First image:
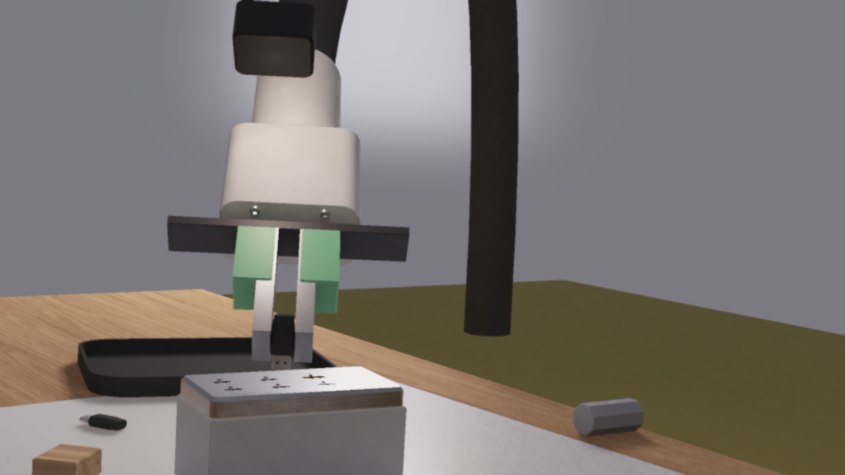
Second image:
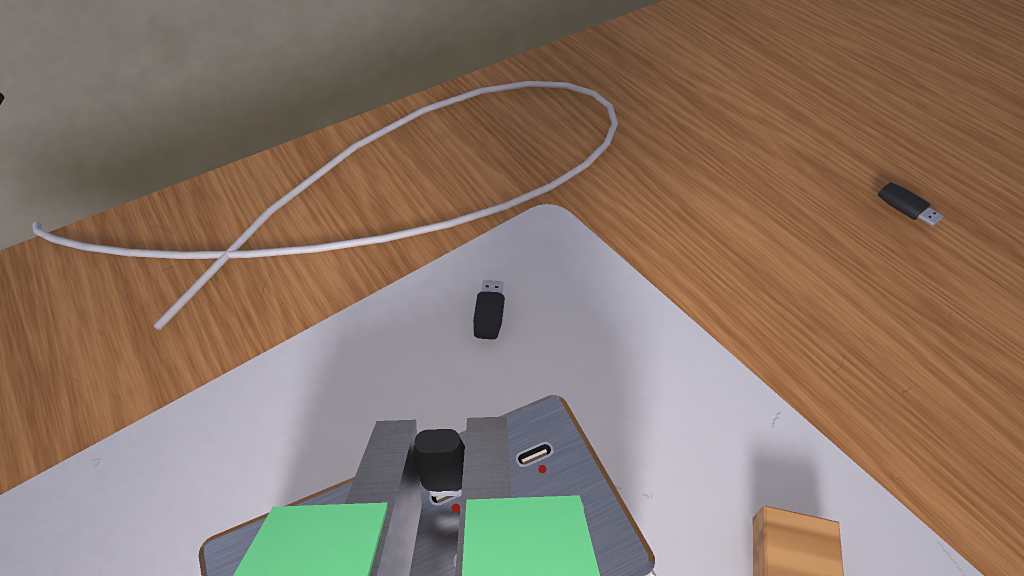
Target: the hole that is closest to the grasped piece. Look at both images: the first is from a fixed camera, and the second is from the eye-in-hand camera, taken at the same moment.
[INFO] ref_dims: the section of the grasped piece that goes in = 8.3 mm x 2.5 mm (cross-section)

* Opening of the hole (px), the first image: (281, 386)
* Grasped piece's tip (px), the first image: (281, 369)
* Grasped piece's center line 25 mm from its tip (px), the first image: (284, 315)
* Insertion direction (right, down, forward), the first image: [-0.06, 0.99, 0.09]
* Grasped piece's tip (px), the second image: (448, 491)
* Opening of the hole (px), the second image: (449, 491)
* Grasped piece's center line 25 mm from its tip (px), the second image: (437, 441)
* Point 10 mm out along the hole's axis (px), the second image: (445, 475)
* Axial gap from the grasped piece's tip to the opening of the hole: 7.5 mm
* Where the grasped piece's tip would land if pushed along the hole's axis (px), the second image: (450, 502)
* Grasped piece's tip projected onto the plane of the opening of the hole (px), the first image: (280, 385)
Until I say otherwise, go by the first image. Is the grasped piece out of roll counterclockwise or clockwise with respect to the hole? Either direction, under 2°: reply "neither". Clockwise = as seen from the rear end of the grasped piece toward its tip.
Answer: Clockwise
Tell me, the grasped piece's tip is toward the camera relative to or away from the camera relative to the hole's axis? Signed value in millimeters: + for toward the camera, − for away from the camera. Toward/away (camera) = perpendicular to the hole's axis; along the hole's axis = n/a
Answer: -2.6
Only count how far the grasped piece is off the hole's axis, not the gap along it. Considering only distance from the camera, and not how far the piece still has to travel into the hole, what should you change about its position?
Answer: Move it closer to the camera
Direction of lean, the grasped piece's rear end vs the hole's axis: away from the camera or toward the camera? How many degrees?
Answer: Toward, 1°
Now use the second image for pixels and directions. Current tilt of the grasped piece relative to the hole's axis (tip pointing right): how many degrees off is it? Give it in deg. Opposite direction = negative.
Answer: 0
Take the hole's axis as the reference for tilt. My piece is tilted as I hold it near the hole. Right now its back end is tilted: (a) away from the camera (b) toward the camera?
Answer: a
